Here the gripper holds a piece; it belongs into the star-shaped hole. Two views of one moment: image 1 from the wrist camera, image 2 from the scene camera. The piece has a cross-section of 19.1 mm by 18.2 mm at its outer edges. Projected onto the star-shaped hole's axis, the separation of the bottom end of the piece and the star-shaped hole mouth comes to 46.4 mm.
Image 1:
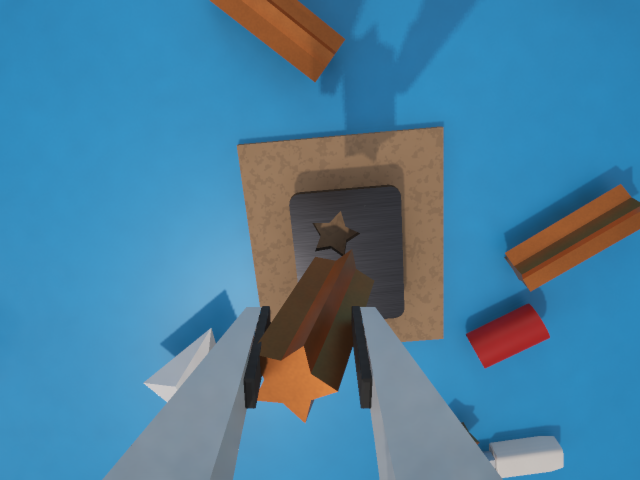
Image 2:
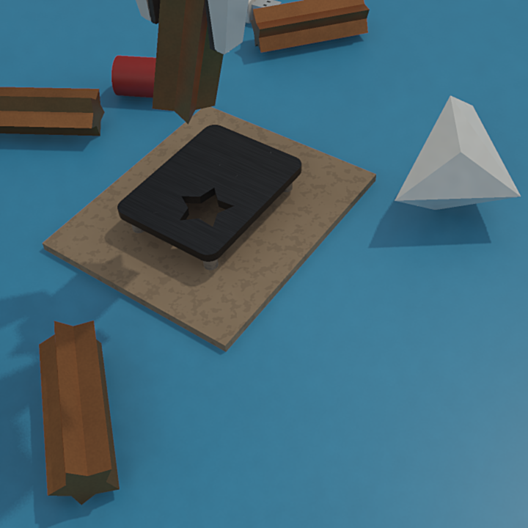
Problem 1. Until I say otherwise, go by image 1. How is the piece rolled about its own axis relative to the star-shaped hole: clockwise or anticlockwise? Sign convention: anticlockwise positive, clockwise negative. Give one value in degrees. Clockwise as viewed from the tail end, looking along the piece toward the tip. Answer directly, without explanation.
-5

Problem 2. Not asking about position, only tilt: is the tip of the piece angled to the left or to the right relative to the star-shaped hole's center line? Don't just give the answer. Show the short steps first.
Tip at (341, 277)
50 mm back along its center line: (291, 380)
If it were straight, that would be at (352, 378)
The difference has a component of 61.0 px to the left
At about 4.91 px/mm, that's 61.0 / 4.91 = 12.4 mm
Its tail end leans asin(12.4 / 50) = 14° that way, so its tip points to the right
Answer: right

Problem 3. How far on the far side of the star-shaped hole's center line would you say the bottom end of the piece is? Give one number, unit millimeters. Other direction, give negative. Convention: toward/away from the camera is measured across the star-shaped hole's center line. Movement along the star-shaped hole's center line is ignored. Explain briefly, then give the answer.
Image 1: tip at (341, 277), star-shaped hole at (334, 235)
Image 2: tip at (182, 99), star-shaped hole at (204, 207)
Let g be the gap along the axis, d the offset away from image 1's camera, and s the offset to the right in image 1
s ≈ 0.9 mm
In image 1 it looks 12.7 mm out along the axis: 0.32 g + 0.95 d - 0.01 s = 12.7
In image 2 it looks 32.9 mm out along the axis: 0.73 g + 0.51 d + 0.46 s = 32.9
Solving: g = 46.0 mm, d = -2.1 mm
Answer: -2.1
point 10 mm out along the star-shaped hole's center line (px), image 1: (335, 244)
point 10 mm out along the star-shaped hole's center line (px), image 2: (201, 185)
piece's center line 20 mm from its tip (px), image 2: (188, 48)
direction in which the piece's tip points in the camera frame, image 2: [-0.17, 0.55, 0.82]
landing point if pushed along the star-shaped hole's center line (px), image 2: (198, 210)
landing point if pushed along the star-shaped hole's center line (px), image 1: (336, 229)

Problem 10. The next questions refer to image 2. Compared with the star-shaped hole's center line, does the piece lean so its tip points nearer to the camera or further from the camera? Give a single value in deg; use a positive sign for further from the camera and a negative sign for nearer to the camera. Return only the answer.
10
